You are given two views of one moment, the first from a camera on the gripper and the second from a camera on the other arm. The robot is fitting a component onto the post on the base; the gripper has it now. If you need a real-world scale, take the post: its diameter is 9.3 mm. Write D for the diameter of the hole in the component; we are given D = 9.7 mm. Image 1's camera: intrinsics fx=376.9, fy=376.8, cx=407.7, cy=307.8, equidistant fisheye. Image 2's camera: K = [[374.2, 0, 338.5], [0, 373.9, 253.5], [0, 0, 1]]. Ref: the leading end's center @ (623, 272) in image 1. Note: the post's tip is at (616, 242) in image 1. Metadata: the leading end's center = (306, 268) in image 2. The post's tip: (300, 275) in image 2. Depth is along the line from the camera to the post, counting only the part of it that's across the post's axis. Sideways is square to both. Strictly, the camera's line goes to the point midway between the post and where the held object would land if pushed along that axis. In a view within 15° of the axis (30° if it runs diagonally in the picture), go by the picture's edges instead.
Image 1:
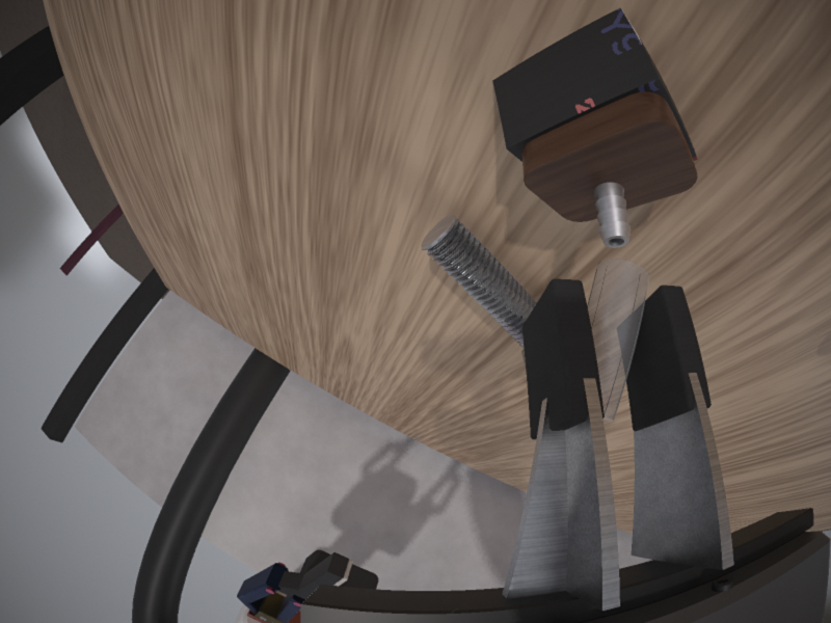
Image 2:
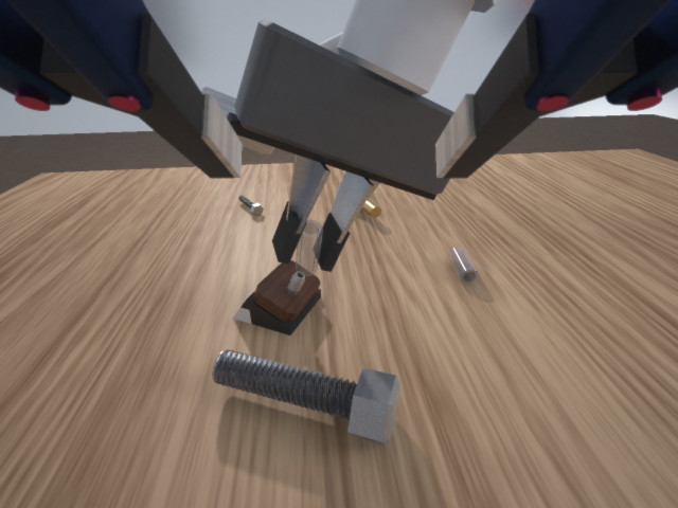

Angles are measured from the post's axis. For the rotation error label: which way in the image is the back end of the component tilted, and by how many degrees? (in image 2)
Left, 12°
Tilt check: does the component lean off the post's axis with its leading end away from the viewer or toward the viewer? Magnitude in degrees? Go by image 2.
Away, 12°
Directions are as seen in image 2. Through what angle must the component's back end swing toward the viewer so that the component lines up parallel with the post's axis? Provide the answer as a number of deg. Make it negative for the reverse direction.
-12
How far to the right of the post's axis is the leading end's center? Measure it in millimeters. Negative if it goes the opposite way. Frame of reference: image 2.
1.7
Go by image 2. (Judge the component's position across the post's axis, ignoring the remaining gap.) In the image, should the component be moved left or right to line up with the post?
Left
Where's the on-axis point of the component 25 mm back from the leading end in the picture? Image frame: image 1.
(601, 361)
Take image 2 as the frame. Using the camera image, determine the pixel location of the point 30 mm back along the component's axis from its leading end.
(309, 237)
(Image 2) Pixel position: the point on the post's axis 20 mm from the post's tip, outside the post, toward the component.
(309, 254)
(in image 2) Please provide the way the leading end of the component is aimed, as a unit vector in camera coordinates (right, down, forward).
[-0.13, 0.65, 0.75]
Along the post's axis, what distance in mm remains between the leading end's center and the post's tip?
8.3 mm
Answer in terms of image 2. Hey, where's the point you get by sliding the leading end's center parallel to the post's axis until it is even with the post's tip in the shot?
(302, 276)
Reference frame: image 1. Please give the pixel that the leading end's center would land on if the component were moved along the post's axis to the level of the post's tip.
(620, 244)
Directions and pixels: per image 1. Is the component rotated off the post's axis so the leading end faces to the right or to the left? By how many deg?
Right, 16°
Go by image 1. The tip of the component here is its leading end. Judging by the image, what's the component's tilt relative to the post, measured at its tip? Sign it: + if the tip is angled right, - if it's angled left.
16°
